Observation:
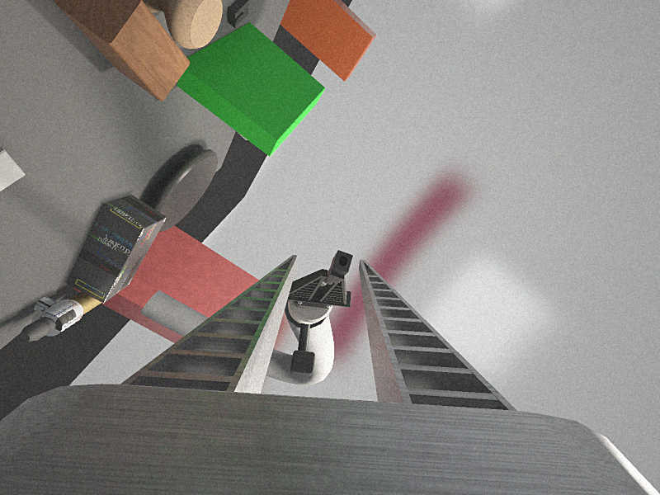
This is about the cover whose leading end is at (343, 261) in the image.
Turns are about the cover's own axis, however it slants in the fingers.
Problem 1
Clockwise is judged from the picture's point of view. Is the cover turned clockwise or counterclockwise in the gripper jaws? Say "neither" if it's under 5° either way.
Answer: Clockwise
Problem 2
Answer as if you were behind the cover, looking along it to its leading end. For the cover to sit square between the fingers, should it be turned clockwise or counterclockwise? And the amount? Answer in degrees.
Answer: Clockwise, 11.5°
